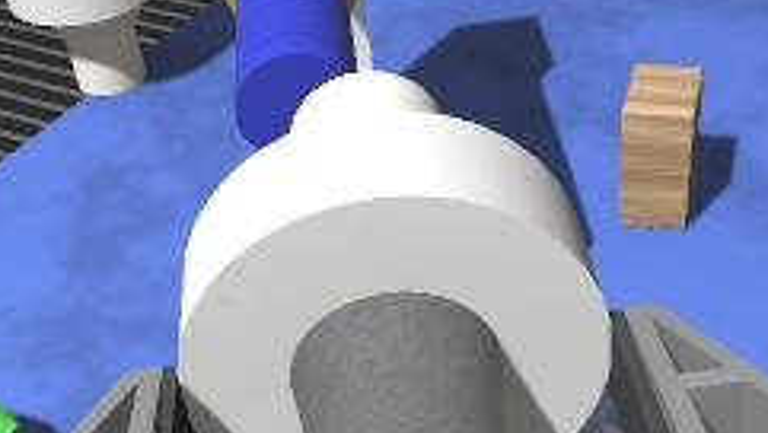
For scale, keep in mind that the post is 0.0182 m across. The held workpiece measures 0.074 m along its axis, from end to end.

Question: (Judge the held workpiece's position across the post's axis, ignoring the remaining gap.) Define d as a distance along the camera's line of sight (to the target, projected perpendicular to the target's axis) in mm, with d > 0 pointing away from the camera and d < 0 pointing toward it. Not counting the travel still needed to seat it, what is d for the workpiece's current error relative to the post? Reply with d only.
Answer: 2.7
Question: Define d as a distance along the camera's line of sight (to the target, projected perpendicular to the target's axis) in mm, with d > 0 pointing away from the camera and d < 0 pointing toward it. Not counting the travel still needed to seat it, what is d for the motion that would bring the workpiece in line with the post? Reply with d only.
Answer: -2.7
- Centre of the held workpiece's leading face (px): x=368, y=140
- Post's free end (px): x=298, y=110
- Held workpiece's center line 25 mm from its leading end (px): x=381, y=247
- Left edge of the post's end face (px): x=235, y=115
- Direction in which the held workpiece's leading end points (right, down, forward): [-0.08, -0.67, 0.74]
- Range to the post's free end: 18.3 cm
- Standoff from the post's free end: 5.2 mm
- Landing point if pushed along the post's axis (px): x=365, y=120
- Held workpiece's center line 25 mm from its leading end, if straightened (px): x=381, y=247
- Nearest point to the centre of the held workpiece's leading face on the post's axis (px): x=299, y=129
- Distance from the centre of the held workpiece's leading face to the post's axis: 9.9 mm
